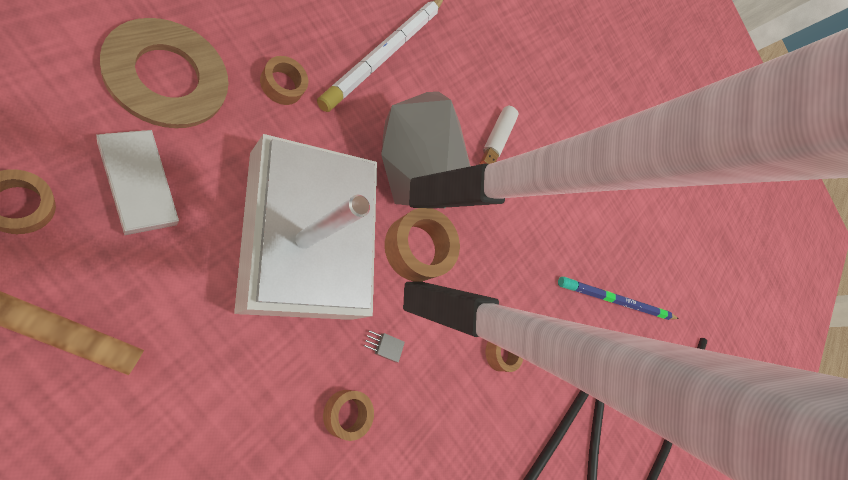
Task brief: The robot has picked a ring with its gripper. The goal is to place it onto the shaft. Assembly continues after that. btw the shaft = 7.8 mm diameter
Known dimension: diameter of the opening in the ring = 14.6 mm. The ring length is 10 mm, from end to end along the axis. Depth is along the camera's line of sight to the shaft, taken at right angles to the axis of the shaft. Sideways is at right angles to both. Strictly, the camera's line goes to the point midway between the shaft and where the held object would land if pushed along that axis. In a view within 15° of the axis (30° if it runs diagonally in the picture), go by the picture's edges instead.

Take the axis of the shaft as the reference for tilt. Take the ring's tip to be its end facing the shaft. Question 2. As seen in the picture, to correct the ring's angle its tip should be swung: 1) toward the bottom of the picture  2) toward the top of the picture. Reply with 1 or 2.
2
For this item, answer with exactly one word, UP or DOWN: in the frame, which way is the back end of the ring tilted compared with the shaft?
UP
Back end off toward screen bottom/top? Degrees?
Toward screen top, 3°
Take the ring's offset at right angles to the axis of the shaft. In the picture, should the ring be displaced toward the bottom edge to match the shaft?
No
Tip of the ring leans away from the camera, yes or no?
Yes
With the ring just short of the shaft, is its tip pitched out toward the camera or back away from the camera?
Back away from the camera
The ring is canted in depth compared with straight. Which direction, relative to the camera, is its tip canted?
Away from the camera
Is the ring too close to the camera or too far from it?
Too far
